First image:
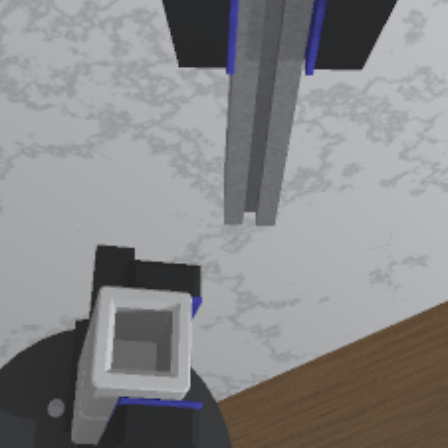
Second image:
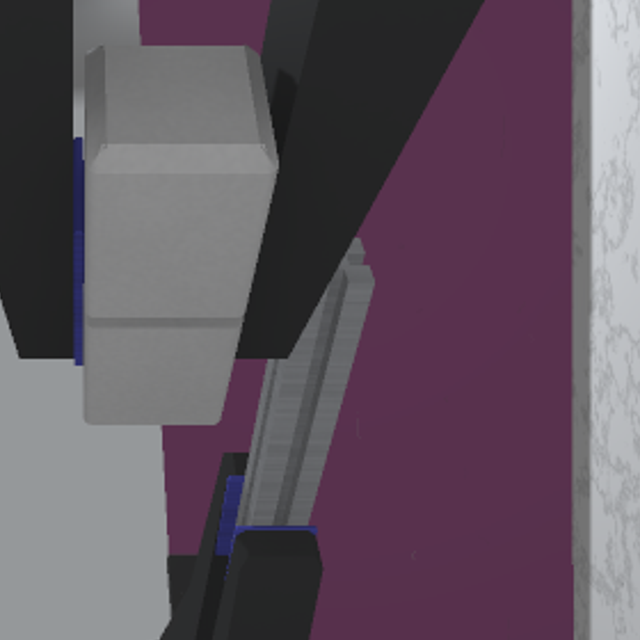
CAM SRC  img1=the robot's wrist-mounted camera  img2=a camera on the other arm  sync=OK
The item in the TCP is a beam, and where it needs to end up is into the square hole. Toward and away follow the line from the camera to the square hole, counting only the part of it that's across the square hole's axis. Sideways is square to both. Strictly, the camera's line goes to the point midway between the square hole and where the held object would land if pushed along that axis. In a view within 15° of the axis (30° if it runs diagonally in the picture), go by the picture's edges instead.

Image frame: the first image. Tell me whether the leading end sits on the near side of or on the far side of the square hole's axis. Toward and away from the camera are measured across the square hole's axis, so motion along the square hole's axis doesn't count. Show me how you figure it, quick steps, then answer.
The first image: leading end at (248, 201), square hole at (143, 336)
The second image: leading end at (332, 258), square hole at (149, 368)
Let g be the gap along the axis, d the offset away from the first image's camera, and s the offset to the right in the first image
s ≈ 6.0 mm
In the first image it looks 31.0 mm out along the axis: 0.32 g + 0.95 d - 0.06 s = 31.0
In the second image it looks -18.5 mm out along the axis: 0.55 g - 0.45 d - 0.7 s = -18.5
Solving: g = 0.8 mm, d = 32.7 mm
Answer: Far side
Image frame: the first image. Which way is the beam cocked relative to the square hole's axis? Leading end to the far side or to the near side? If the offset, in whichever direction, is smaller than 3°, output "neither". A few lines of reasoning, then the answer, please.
Leading end at (248, 201)
50 mm back along its center line: (264, 59)
If it were straight, that would be at (324, 62)
The difference has a component of 21.3 px to the near side
At about 5.08 px/mm, that's 21.3 / 5.08 = 4.2 mm
Its tail end leans asin(4.2 / 50) = 5° that way, so its leading end points to the far side
Answer: Far side
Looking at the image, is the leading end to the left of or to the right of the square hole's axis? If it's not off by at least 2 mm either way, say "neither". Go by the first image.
Right
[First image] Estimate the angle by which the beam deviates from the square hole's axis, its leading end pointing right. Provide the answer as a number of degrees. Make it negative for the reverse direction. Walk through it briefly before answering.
Leading end at (248, 201)
50 mm back along its center line: (264, 59)
If it were straight, that would be at (324, 62)
The difference has a component of 54.4 px left
At about 6.53 px/mm, that's 54.4 / 6.53 = 8.3 mm
Its tail end leans asin(8.3 / 50) = 10° that way, so its leading end points right
Answer: 10
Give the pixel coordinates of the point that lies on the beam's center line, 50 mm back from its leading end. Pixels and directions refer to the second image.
(281, 476)
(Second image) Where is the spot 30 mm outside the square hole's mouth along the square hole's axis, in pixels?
(137, 475)
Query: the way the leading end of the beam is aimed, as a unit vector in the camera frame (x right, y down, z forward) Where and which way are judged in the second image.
[0.00, -0.74, -0.67]
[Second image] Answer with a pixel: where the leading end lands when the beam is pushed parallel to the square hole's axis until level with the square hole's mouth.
(333, 253)
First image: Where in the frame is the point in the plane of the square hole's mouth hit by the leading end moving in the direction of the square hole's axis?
(247, 203)
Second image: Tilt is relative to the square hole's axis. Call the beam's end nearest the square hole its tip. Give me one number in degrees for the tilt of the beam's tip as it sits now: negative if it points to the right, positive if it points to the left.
+3°
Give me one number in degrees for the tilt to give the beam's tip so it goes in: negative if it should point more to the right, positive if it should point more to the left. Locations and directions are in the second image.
-3°
